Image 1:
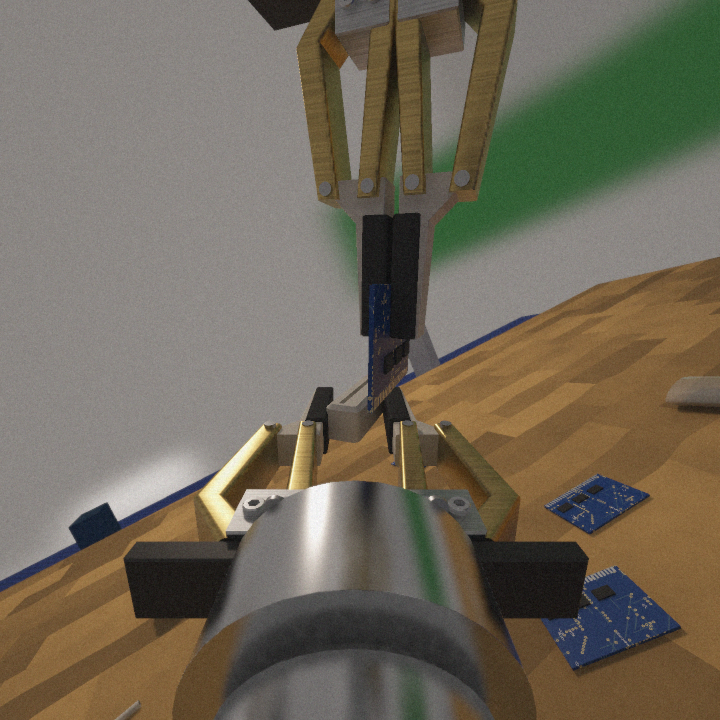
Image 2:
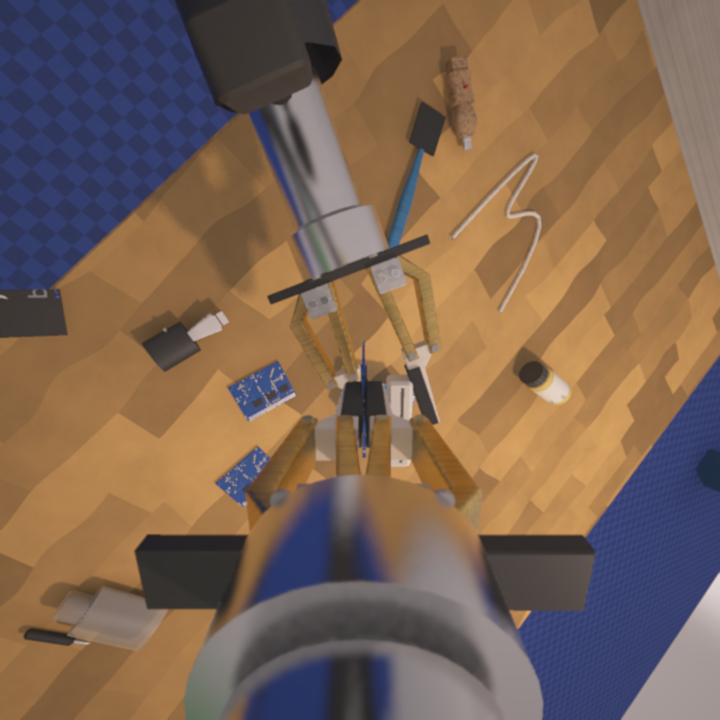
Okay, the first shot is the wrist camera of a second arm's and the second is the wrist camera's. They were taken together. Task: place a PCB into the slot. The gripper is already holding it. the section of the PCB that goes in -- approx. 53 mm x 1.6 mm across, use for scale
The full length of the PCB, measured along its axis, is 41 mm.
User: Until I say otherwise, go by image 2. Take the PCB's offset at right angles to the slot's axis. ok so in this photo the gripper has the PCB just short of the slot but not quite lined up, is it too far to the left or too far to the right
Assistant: too far to the left

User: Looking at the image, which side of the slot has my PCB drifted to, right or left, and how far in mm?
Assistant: Left, 20 mm

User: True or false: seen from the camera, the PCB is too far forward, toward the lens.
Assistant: True

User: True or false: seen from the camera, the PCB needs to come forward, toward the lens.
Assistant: False

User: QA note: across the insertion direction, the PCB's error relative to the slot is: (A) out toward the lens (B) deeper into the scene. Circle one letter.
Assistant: A
